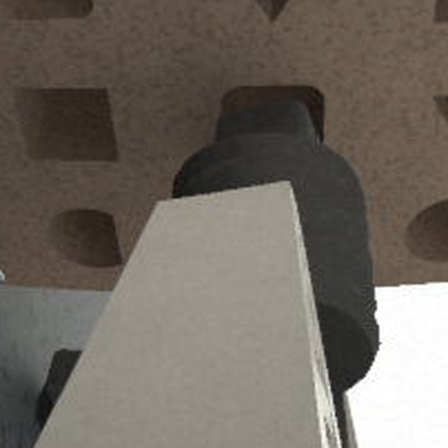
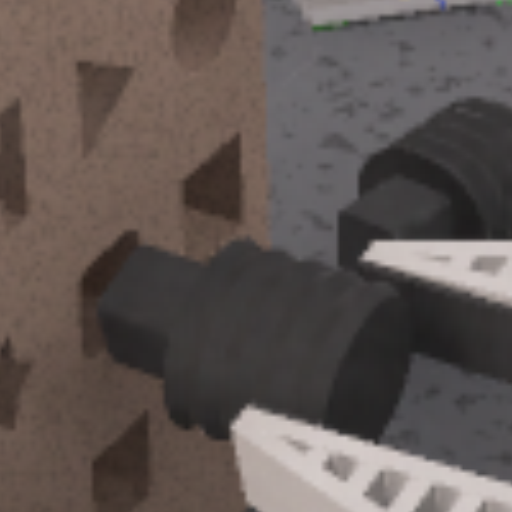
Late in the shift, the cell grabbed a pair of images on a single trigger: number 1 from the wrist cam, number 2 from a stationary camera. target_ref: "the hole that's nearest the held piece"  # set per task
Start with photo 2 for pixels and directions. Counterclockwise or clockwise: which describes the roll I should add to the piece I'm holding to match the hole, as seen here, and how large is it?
Clockwise, 17°.
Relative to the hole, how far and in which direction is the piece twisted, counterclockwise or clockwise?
It's twisted 17° counterclockwise.
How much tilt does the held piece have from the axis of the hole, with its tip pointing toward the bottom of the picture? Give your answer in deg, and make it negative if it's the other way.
-1
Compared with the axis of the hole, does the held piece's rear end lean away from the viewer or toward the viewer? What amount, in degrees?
2° away
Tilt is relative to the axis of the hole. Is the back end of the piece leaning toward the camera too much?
No
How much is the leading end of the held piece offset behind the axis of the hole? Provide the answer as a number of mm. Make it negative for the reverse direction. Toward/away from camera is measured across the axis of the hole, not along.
0
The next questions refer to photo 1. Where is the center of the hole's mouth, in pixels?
(273, 125)
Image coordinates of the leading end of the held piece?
(270, 136)
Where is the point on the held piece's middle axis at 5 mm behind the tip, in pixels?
(270, 162)
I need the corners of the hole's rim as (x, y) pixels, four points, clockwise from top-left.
(219, 86), (325, 84), (322, 161), (223, 163)
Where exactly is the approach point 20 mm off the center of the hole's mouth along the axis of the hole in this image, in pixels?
(278, 234)
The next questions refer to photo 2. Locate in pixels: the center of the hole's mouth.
(111, 294)
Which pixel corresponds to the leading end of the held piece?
(126, 301)
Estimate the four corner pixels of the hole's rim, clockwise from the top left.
(77, 274), (138, 220), (143, 312), (83, 367)
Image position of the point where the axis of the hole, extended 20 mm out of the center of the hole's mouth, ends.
(247, 338)
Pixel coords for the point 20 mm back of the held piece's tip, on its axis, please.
(265, 349)
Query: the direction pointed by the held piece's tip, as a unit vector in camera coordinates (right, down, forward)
[-0.84, -0.24, 0.48]
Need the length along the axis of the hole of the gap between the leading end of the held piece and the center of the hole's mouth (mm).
2
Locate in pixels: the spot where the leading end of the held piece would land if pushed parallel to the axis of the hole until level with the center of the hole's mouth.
(111, 296)
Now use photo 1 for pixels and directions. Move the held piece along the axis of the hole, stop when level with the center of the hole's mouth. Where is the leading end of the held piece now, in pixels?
(269, 125)
